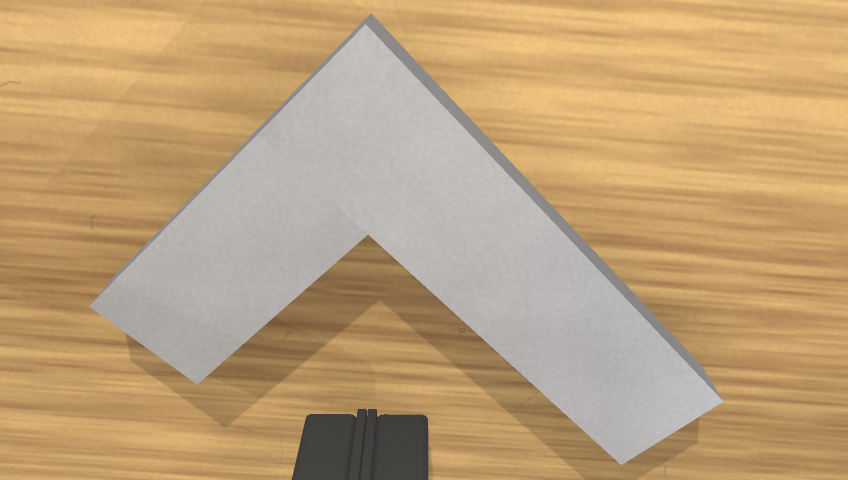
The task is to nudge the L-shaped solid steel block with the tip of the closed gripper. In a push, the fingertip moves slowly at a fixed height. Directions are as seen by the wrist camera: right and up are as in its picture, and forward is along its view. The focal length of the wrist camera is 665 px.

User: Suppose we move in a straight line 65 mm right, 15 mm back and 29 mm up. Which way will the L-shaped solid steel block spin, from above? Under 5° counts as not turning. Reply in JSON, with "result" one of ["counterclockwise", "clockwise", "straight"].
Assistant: {"result": "counterclockwise"}

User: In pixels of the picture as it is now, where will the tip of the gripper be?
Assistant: [740, 280]

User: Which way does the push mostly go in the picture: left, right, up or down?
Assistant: right

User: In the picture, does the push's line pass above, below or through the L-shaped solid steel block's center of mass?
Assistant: Below it
